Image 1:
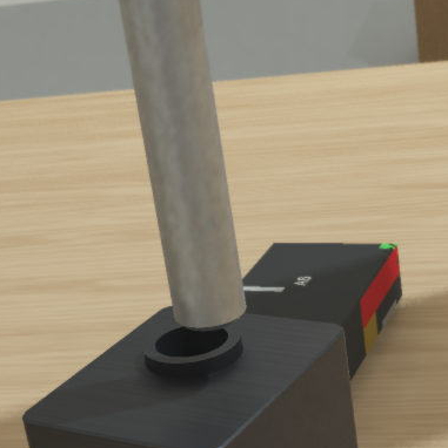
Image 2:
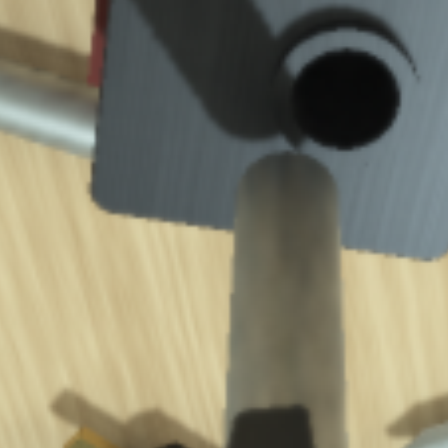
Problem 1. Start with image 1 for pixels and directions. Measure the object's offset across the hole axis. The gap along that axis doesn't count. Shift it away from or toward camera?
Away
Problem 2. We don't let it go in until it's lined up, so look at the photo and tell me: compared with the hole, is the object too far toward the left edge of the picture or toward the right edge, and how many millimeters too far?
Toward the right edge, 4 mm
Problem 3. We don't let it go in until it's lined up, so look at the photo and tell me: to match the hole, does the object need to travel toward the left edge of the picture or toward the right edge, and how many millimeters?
Toward the left edge, 4 mm
